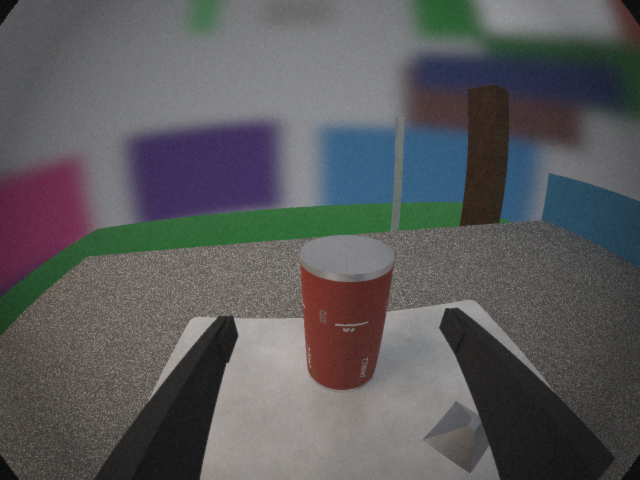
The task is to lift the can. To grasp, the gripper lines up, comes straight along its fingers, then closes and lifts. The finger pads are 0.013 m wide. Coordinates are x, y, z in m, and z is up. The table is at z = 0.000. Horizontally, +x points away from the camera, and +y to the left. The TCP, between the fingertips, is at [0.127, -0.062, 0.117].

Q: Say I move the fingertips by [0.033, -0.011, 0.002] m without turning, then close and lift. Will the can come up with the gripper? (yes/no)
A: no
